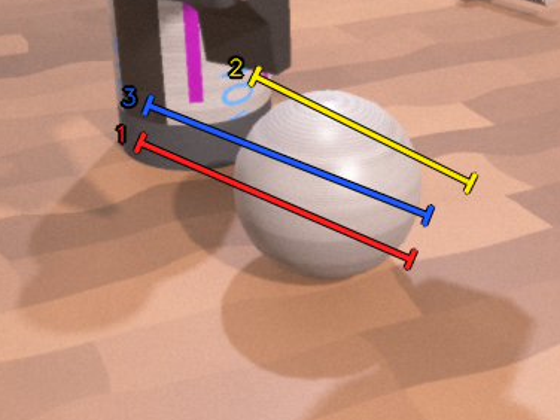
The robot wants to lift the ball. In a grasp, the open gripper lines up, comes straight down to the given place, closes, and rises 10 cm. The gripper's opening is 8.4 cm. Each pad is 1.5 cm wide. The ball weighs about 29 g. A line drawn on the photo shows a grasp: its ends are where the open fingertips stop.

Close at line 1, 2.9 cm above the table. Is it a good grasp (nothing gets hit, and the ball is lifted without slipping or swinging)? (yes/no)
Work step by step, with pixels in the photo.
Open fingertips: (140, 142) and (410, 259)
Way in: clear.
The fingers overlap it by 1.2 cm from their tips.
They only catch its edge, so the first finger pushes it aside.
Answer: no
